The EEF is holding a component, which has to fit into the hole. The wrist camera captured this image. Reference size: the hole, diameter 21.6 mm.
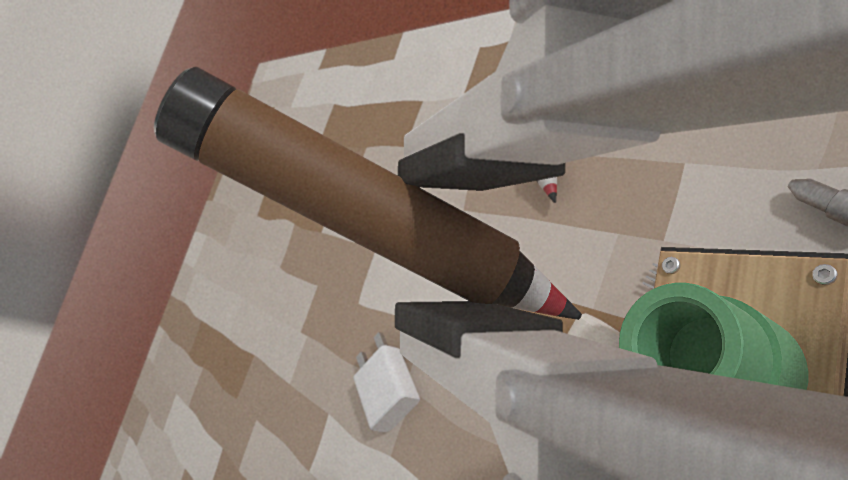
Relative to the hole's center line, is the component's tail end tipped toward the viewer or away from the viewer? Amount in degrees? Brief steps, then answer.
If it were straight, the component would be seen about 33° from end-on
It's seen about 63° from end-on
Its tail end leans 63 - 33 = 30° away from the viewer, so its leading end points toward the viewer
Final answer: 30° away

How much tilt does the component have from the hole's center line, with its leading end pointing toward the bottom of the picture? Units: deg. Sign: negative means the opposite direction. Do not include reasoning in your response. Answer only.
+5

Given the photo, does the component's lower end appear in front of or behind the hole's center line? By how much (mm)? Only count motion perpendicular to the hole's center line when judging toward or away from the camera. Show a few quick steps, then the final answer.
Leading end at x=579, y=316, hole at x=675, y=341
Gap along the axis ≈ 28.1 mm
Pushed straight in, it lands at x=635, y=338
Its miss has a component of 38.8 px away from the viewer
Scale that way ≈ 3.75 px/mm
Offset = 38.8 / 3.75 = 10.3 mm
Final answer: 10.3 mm behind
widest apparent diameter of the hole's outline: 85 px
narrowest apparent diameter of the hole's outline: 84 px
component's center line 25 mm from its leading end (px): x=489, y=269
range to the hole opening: 16.1 cm
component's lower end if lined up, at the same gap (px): x=622, y=318
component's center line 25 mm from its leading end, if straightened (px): x=515, y=291
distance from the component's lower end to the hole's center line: 10.9 mm
